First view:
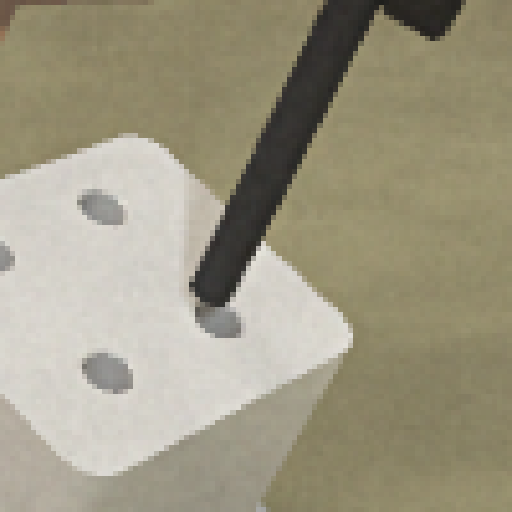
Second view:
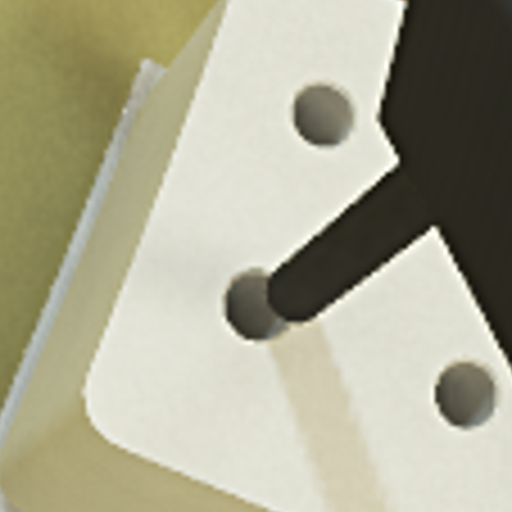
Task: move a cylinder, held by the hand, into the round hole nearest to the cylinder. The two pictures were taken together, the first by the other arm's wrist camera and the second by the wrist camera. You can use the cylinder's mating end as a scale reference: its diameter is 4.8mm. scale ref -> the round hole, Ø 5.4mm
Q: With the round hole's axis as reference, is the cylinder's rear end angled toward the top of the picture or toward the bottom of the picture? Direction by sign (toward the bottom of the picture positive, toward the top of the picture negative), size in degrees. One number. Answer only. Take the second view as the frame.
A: 0

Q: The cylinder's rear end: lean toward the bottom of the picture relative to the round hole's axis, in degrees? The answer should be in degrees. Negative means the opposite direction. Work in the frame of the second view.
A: 0

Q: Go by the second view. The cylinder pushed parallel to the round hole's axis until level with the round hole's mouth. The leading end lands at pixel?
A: (283, 302)

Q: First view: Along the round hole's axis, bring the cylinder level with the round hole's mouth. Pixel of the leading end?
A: (201, 310)

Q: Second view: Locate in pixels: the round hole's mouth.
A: (258, 306)

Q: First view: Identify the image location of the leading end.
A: (208, 295)

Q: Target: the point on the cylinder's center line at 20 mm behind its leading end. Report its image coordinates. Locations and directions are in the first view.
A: (278, 154)

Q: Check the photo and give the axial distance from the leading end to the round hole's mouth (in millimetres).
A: 2.3

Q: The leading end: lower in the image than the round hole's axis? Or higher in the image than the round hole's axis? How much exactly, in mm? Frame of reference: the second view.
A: 0.1 mm higher

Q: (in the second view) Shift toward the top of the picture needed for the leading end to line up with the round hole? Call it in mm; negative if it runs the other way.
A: -0.1

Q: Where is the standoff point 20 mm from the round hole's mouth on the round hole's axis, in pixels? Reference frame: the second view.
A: (351, 229)

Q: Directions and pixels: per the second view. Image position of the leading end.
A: (293, 295)

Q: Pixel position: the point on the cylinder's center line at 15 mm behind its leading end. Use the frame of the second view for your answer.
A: (364, 237)

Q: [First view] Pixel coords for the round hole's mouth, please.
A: (218, 318)

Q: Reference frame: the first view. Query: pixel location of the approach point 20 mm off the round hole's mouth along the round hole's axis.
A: (288, 180)
